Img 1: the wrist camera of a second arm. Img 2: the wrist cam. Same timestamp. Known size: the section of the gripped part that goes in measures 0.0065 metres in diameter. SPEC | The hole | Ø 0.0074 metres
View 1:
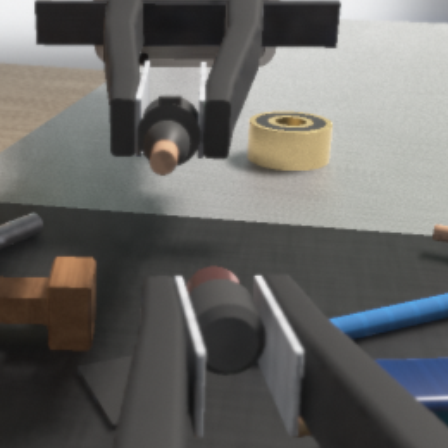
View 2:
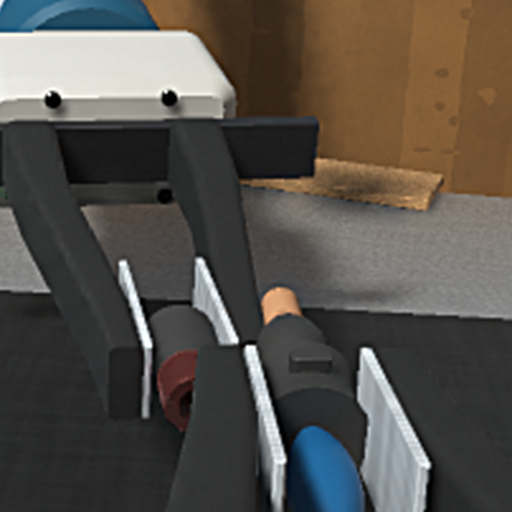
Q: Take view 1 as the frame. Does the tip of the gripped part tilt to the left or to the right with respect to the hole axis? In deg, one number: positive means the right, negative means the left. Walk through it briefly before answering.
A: Tip at (162,162)
50 mm back along its center line: (171,121)
If it were straight, that would be at (153,123)
The difference has a component of 18.7 px to the right
At about 3.41 px/mm, that's 18.7 / 3.41 = 5.5 mm
Its rear end leans asin(5.5 / 50) = 6° that way, so its tip points to the left
Answer: -6
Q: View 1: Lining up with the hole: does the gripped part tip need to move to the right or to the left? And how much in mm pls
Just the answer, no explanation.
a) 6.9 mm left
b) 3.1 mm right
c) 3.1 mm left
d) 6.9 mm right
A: b
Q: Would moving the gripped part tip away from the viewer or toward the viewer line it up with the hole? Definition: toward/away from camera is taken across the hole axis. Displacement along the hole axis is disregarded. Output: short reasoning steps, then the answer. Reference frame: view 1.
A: View 1: tip at (162,162), hole at (212,291)
View 2: tip at (279,303), hole at (197,405)
Let g be the gap along the axis, d the offset away from view 1's camera, and s the offset to the right in view 1
s ≈ -3.1 mm
In view 1 it looks 32.6 mm out along the axis: 0.39 g - 0.92 d - 0.02 s = 32.6
In view 2 it looks -13.2 mm out along the axis: 0.56 g + 0.7 d - 0.44 s = -13.2
Solving: g = 11.9 mm, d = -30.3 mm
Answer: away
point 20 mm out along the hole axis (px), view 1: (203,262)
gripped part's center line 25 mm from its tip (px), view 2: (297,375)
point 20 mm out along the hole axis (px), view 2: (214,466)
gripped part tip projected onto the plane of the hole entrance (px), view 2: (266,273)
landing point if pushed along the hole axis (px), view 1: (165,174)
